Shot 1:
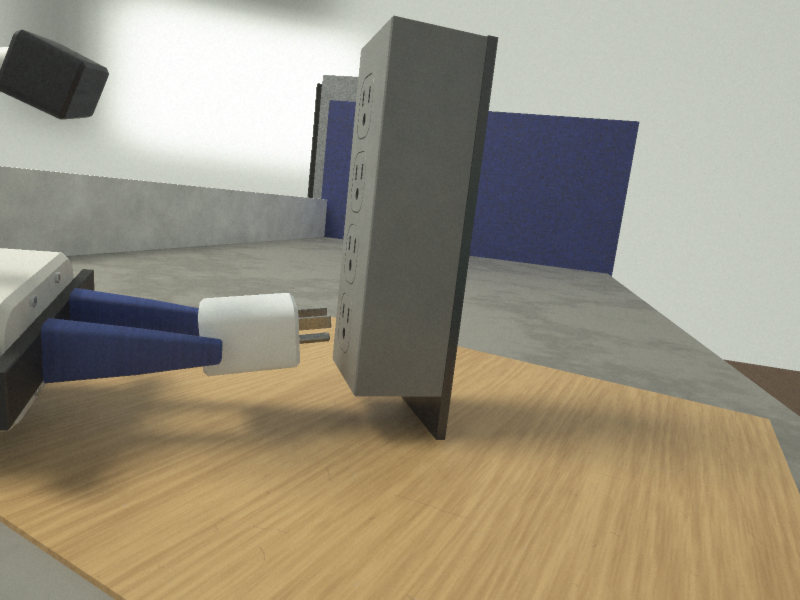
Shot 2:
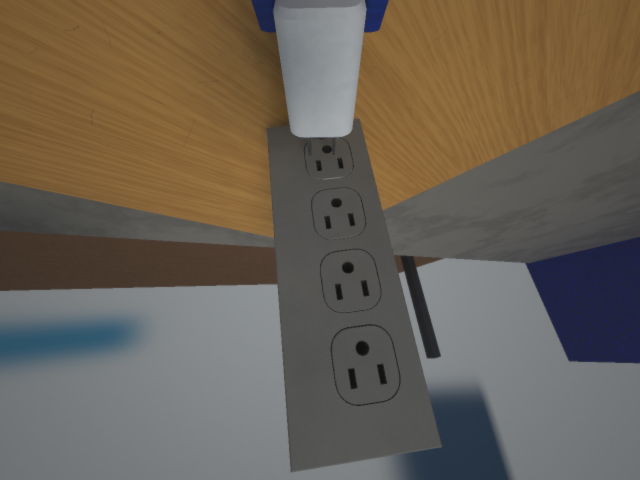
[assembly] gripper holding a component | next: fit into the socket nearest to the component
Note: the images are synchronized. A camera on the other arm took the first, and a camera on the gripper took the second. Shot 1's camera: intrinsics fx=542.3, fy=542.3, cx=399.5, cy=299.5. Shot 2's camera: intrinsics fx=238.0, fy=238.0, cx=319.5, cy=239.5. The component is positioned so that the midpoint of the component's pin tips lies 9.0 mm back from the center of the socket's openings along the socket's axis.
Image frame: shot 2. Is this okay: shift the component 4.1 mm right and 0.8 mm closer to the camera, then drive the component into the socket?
No. Swing the component's rear end 7° closer to the camera, pivoting on its tip. Turn it 8° counterclockwise, as seen from its rear end. Then make that move, and guide it straight in.
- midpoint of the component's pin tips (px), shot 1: [329, 326]
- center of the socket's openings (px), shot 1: [344, 322]
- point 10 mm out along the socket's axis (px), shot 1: [326, 321]
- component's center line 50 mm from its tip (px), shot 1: [228, 334]
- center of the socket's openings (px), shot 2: [328, 157]
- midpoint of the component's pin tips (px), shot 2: [321, 144]
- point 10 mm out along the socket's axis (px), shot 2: [329, 144]
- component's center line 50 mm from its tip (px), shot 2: [320, 35]
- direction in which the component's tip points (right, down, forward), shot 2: [0.02, 0.46, 0.89]
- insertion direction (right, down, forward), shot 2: [0.00, 0.35, 0.94]
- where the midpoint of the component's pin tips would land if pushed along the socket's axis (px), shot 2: [321, 155]
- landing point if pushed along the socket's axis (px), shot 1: [346, 326]
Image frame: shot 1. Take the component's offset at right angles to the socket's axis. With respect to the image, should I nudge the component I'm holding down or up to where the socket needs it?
up
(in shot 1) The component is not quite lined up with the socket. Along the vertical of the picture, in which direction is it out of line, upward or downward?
Downward
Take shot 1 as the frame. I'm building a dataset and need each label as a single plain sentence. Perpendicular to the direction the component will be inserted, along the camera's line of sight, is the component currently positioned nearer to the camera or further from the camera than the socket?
It is positioned nearer to the camera.
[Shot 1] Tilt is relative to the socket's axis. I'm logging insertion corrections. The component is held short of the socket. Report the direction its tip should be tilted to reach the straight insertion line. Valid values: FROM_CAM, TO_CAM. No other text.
FROM_CAM
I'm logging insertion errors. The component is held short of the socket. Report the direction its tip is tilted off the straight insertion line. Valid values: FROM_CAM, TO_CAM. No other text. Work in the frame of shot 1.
TO_CAM
